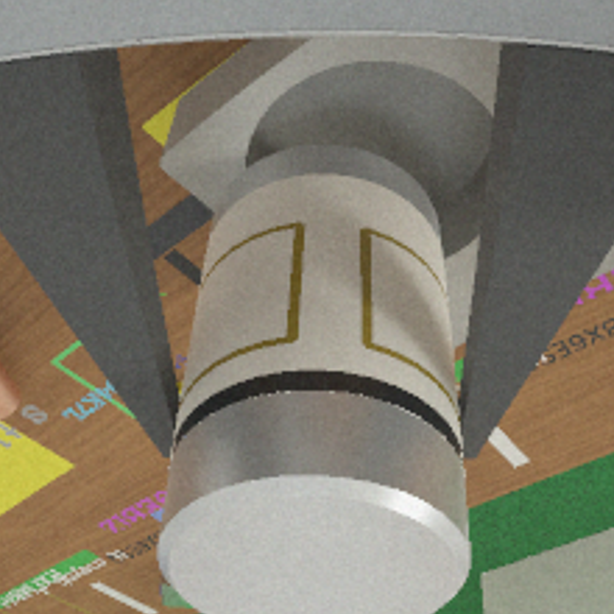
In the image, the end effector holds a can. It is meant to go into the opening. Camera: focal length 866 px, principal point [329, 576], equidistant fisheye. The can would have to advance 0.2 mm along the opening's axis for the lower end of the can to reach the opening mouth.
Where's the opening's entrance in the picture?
[377, 176]
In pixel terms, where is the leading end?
[325, 234]
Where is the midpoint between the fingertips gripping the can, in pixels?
[319, 446]
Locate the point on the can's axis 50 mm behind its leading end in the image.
[319, 398]
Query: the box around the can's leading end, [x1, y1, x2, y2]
[222, 147, 429, 309]
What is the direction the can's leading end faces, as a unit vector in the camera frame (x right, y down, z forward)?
[0.02, -0.87, 0.50]
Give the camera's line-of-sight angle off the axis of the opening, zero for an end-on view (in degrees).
34°
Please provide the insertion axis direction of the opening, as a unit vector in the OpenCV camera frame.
[0.02, -0.87, 0.50]
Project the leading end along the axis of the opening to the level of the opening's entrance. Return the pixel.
[325, 233]
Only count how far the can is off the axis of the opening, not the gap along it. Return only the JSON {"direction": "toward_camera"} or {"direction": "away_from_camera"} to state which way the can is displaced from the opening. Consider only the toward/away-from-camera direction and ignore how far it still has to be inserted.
{"direction": "away_from_camera"}
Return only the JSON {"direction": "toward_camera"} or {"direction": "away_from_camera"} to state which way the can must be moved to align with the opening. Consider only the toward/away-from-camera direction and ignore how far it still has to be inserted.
{"direction": "toward_camera"}
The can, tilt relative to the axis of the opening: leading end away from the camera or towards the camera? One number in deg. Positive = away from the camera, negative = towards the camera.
0
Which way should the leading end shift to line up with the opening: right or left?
right
